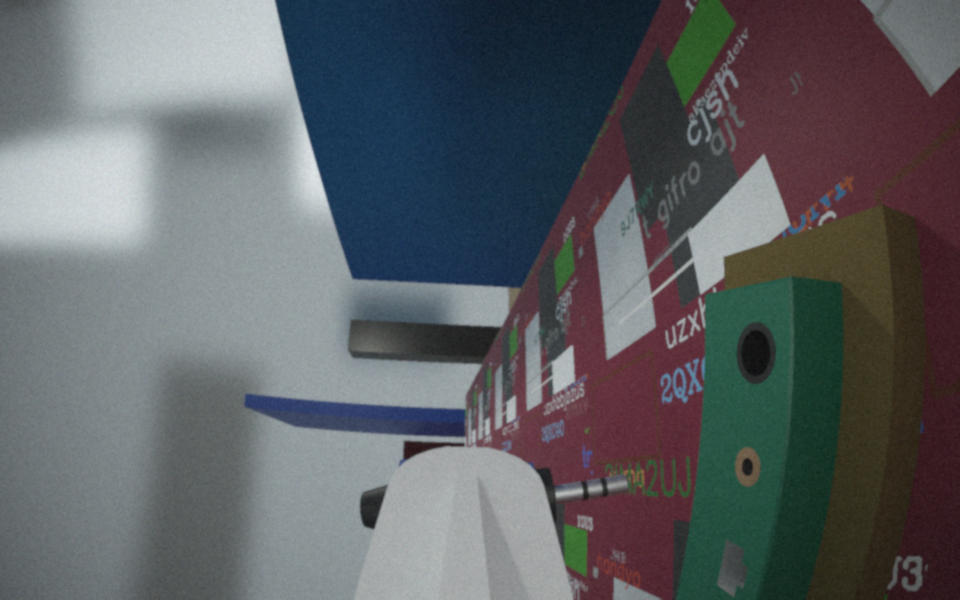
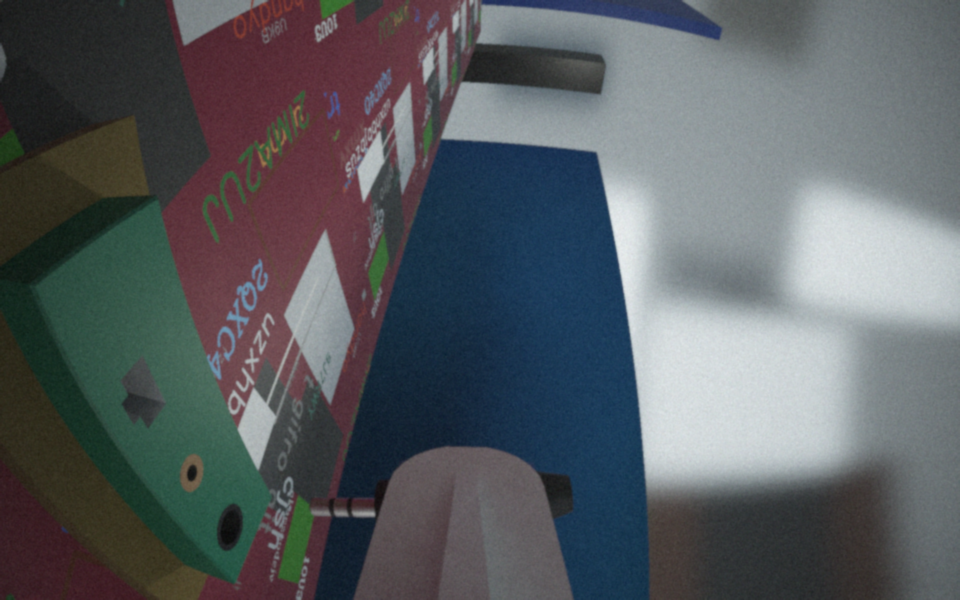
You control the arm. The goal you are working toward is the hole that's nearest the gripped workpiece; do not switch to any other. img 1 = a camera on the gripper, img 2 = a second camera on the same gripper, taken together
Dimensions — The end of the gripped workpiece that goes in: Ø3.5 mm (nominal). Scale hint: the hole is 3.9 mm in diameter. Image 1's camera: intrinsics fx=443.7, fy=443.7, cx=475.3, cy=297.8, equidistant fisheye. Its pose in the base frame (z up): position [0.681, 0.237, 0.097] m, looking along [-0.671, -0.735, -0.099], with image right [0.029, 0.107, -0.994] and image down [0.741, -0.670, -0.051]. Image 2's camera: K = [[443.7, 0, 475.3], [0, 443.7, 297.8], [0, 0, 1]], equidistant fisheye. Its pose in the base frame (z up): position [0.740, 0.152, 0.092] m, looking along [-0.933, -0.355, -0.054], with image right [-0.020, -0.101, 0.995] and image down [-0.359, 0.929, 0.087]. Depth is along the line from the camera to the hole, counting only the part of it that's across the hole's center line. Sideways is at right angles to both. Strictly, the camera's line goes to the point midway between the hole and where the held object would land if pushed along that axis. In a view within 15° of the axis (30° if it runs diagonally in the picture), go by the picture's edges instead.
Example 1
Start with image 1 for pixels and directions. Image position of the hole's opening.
(747, 466)

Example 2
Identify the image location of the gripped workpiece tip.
(627, 482)

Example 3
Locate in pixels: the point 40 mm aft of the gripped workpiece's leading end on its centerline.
(405, 508)

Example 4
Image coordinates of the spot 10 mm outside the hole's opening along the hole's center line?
(710, 472)

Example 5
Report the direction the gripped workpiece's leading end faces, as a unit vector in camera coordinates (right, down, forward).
[0.99, -0.10, -0.01]

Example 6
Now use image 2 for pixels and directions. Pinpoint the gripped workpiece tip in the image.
(311, 506)

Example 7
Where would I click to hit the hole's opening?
(191, 473)

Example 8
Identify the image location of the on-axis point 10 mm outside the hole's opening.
(229, 484)

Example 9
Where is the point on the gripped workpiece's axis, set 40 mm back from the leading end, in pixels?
(527, 498)

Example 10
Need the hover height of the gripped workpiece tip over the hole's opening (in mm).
28.7 mm

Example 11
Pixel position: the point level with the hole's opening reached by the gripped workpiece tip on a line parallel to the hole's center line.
(191, 473)

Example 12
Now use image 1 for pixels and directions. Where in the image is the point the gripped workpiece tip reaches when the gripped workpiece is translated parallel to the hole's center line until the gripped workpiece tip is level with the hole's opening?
(747, 467)

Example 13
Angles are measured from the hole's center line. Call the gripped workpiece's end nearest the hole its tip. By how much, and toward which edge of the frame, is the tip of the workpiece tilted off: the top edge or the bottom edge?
6° toward the top edge

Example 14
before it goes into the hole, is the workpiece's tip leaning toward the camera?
yes

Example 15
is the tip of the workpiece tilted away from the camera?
no

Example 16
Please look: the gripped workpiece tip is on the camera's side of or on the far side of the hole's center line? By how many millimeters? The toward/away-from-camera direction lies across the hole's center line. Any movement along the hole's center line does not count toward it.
0.0 mm

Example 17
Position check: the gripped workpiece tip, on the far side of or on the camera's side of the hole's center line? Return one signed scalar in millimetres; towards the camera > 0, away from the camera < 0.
0.0
